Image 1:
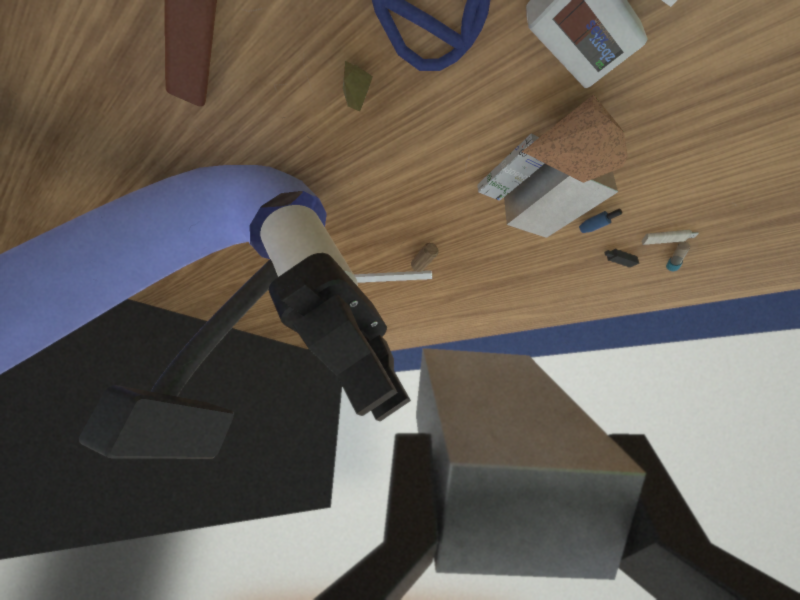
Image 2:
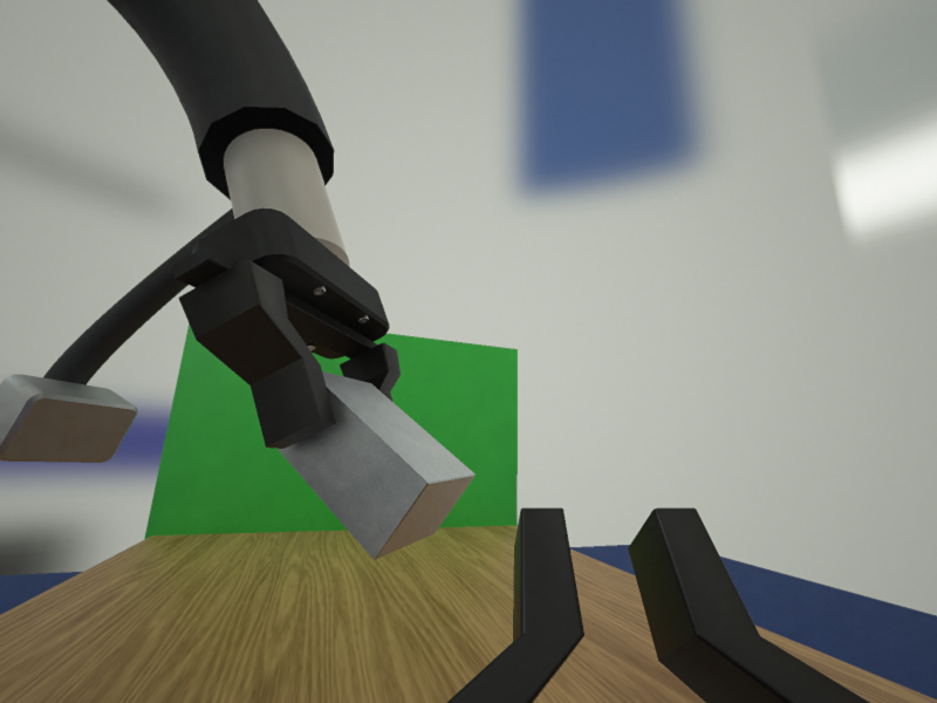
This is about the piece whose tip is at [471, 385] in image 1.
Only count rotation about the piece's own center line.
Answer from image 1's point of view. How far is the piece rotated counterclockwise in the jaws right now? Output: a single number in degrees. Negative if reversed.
-5
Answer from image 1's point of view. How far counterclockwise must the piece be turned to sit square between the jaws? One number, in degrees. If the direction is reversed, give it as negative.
5
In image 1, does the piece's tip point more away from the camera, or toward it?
Away
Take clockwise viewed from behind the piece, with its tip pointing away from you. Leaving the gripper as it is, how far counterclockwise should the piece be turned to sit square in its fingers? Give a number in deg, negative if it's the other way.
5
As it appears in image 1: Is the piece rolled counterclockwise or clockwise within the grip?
Clockwise
